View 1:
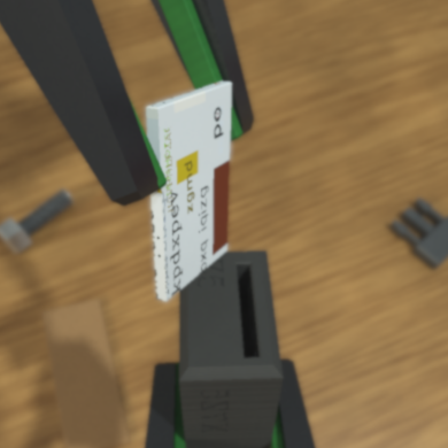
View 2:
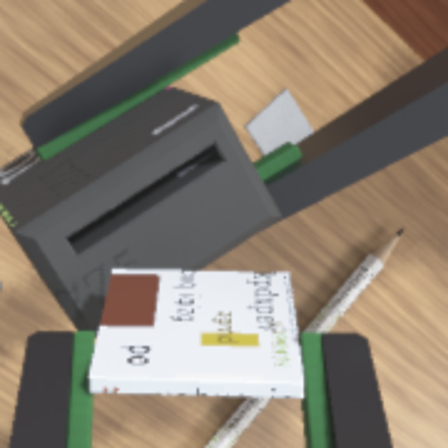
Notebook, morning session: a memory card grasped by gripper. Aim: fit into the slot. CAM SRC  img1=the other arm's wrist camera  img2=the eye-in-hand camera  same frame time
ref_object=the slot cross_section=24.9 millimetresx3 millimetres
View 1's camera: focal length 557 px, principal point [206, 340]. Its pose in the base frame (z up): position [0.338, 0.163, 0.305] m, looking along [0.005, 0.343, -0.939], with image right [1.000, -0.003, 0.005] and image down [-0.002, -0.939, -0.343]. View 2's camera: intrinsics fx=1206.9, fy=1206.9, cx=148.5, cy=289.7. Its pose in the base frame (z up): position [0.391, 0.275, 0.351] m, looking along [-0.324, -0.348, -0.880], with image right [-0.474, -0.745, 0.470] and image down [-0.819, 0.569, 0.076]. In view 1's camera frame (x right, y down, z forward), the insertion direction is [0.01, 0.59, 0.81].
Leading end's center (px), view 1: [194, 273]
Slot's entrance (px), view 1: [247, 306]
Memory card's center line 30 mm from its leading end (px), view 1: [192, 106]
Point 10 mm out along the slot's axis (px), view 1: [249, 273]
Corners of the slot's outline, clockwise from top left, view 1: [236, 263], [250, 262], [259, 356], [244, 356]
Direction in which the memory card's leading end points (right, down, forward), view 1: [0.00, 0.83, 0.56]
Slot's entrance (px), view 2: [146, 199]
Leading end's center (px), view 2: [200, 277]
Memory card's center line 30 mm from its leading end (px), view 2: [196, 379]
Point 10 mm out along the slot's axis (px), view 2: [164, 213]
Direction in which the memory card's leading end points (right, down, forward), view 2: [0.06, -0.40, 0.92]
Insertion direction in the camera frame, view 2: [-0.25, -0.25, 0.94]
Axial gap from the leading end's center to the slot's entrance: 10 mm
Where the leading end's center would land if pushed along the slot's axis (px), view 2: [180, 261]
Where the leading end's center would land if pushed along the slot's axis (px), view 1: [196, 307]

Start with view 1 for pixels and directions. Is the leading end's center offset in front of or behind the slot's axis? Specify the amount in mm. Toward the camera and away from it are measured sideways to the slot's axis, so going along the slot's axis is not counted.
0 mm

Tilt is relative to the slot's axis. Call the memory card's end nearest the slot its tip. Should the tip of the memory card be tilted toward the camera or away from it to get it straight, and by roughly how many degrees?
Away from the camera, 20°

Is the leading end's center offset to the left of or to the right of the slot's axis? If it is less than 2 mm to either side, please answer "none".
Left

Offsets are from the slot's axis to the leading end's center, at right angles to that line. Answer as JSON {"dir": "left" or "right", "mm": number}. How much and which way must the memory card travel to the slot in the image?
{"dir": "right", "mm": 10}

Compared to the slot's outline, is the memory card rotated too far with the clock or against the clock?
with

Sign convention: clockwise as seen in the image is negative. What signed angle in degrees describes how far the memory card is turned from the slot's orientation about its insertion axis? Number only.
-30
